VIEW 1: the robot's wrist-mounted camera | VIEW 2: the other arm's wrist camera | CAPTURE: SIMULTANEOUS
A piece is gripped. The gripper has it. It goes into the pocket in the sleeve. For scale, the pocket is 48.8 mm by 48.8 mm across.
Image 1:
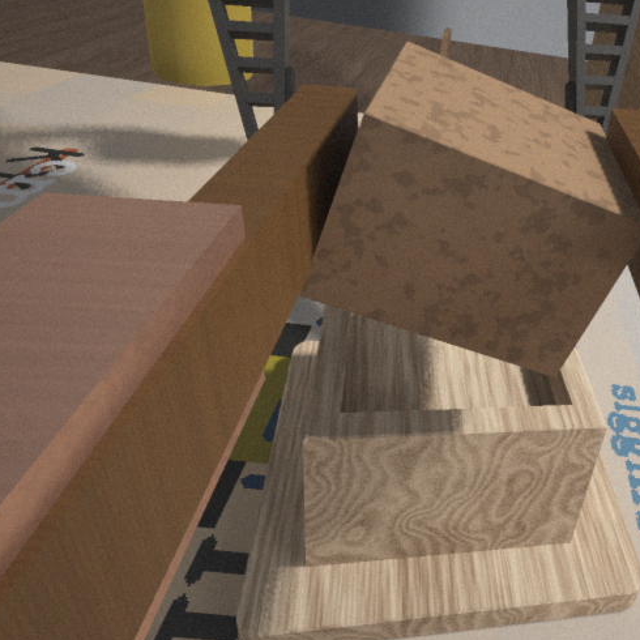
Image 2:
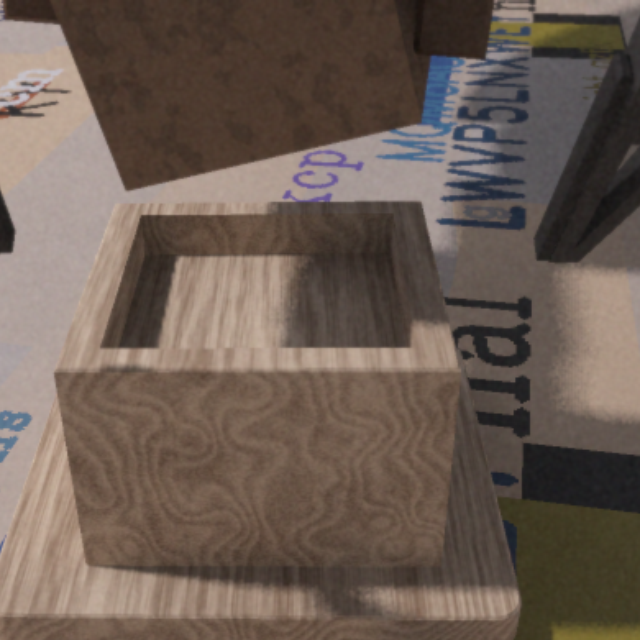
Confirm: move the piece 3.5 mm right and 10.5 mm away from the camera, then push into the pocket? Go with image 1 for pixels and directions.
Not yet. Tilt the piece's top 16 degrees left, pivoting on its bottom. Twist it 8 degrees counterclockwise, as seen from its top. Then make that move, and slide it straight in.
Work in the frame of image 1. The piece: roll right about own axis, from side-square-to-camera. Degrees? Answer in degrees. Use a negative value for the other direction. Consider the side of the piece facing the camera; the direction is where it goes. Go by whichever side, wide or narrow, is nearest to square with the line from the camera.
+10
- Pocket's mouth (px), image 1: [450, 329]
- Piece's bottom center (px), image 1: [442, 264]
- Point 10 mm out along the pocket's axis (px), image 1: [455, 296]
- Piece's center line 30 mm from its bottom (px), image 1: [501, 139]
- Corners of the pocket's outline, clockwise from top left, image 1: [353, 269], [527, 272], [572, 404], [338, 413]
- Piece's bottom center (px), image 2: [291, 106]
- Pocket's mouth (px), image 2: [262, 273]
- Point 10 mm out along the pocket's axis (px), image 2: [260, 220]
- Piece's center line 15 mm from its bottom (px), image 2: [264, 16]
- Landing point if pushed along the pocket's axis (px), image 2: [292, 247]
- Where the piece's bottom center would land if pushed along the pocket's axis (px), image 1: [432, 358]
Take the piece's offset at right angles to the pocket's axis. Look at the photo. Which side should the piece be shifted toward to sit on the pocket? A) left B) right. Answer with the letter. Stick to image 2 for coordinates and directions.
A
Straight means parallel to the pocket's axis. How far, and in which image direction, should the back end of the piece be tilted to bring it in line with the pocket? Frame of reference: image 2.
16° to the right
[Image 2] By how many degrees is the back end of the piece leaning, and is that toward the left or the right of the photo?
16°, toward the left.
